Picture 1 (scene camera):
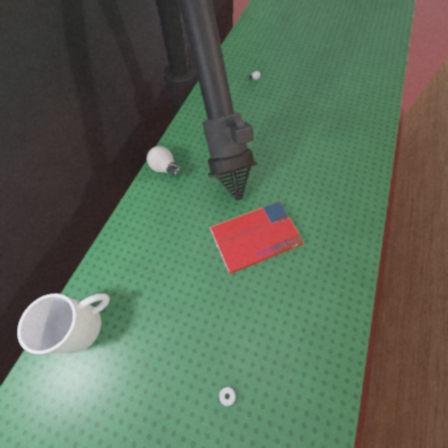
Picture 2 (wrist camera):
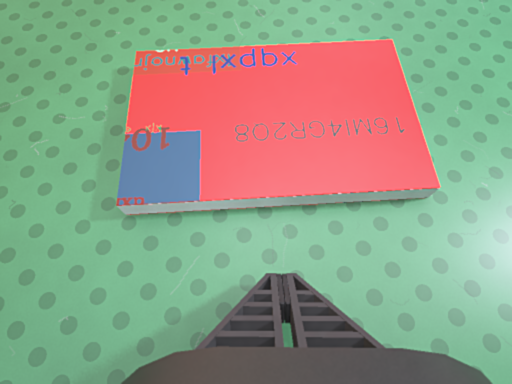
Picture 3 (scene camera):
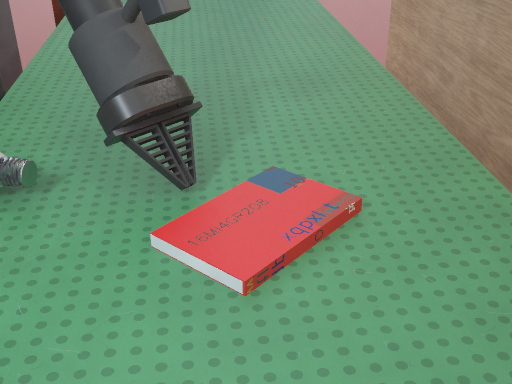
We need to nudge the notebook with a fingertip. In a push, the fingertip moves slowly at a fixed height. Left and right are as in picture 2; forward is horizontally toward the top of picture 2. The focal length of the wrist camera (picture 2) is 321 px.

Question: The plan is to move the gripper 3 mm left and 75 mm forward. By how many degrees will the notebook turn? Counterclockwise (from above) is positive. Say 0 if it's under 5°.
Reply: 0

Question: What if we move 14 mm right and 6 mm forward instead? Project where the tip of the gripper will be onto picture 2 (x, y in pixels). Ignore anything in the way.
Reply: (312, 267)

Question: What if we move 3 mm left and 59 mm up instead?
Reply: (285, 246)
